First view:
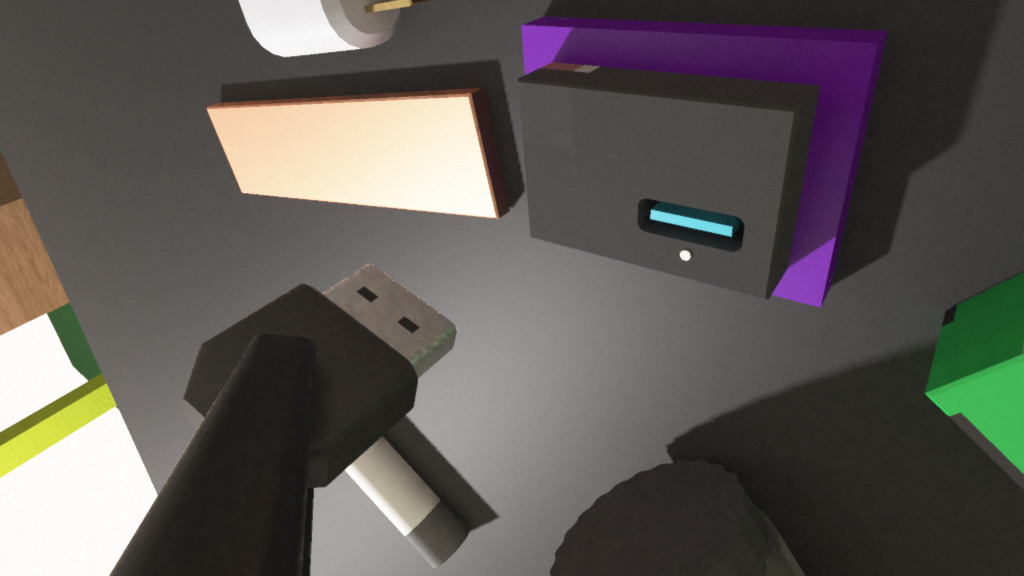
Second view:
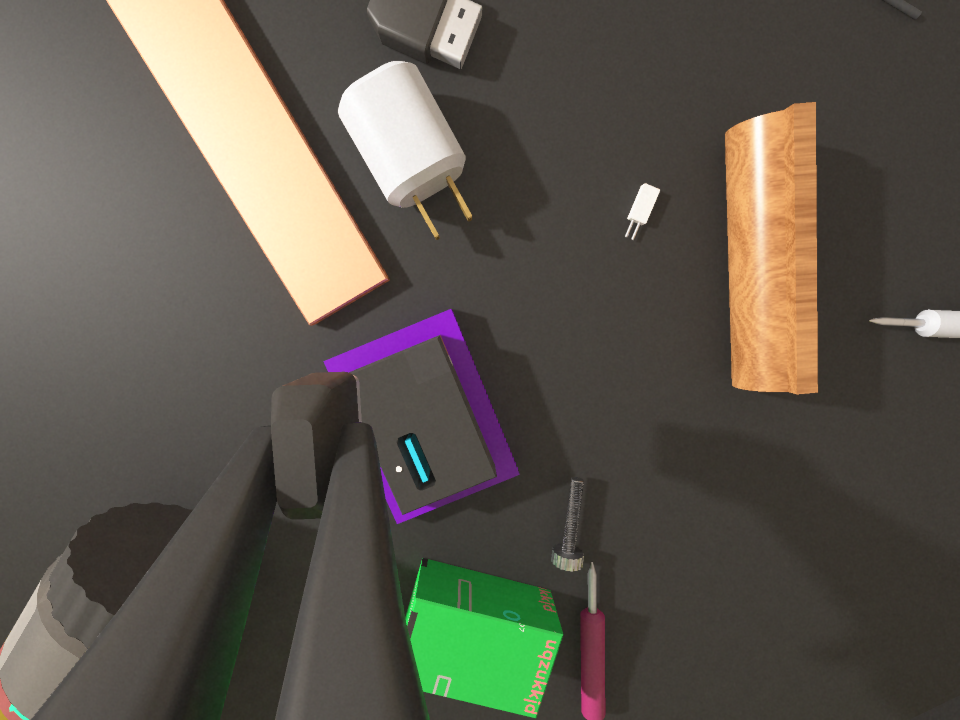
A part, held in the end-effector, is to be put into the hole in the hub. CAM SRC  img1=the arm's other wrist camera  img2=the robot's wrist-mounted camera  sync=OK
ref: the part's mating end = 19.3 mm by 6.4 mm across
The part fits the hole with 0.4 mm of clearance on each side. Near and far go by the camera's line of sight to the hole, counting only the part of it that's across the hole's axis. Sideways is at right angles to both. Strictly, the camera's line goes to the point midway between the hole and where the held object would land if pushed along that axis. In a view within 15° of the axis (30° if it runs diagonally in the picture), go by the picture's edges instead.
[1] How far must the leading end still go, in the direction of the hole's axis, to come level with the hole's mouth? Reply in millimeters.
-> 43.9 mm
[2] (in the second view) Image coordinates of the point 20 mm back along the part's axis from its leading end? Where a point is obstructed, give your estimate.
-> x=321, y=439
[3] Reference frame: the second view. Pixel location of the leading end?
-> x=348, y=416
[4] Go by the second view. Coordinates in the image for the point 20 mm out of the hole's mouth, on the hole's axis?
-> x=408, y=484
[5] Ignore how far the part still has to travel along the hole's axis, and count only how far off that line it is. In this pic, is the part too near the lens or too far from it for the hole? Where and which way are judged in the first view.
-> Too far
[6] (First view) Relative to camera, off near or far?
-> Far
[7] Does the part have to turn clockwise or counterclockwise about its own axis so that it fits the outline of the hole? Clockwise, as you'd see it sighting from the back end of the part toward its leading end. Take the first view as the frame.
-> counterclockwise
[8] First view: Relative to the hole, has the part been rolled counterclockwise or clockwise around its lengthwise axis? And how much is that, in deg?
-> 20 degrees clockwise
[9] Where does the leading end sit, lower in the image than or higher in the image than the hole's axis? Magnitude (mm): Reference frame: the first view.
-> 20.8 mm higher
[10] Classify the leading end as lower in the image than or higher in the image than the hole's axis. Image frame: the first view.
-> higher
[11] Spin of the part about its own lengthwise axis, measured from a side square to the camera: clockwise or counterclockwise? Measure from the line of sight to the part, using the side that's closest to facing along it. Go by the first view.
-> counterclockwise
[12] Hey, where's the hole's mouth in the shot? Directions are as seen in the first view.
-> x=688, y=224
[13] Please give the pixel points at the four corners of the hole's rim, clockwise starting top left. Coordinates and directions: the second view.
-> x=394, y=439, x=414, y=431, x=437, y=484, x=418, y=492
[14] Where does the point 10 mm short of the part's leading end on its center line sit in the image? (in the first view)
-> x=364, y=339
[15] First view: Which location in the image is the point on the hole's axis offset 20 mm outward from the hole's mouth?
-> x=639, y=277
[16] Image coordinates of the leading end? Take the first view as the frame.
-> x=410, y=305
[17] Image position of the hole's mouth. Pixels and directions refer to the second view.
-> x=416, y=461
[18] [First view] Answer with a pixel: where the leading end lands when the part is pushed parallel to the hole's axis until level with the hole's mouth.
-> x=556, y=196
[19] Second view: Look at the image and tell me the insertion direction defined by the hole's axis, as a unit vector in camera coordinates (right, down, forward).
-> [-0.03, -0.11, 0.99]
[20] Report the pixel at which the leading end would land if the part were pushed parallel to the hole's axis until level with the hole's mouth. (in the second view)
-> x=382, y=385
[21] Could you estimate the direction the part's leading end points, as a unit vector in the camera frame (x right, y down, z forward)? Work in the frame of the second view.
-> [-0.03, -0.11, 0.99]
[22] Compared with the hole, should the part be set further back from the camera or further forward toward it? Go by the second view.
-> Further back
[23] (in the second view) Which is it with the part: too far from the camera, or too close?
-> Too close to the camera, 16.9 mm.
